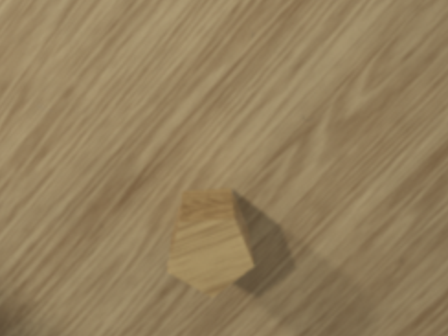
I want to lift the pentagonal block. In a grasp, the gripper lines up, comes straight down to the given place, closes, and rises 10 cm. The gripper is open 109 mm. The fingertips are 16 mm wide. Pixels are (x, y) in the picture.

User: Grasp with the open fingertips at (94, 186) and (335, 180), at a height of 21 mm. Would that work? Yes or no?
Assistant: No
